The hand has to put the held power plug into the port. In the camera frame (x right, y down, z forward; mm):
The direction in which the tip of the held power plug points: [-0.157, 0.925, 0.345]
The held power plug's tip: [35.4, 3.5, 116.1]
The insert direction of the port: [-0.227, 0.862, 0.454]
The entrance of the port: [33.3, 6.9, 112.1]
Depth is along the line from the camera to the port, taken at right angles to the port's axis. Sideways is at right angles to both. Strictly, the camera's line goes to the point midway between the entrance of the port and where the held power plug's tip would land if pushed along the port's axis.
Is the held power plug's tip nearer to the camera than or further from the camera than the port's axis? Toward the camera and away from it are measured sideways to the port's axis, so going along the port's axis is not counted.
further

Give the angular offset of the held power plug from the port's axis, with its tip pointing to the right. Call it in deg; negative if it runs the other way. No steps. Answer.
7

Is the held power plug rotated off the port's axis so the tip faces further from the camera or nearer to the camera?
nearer
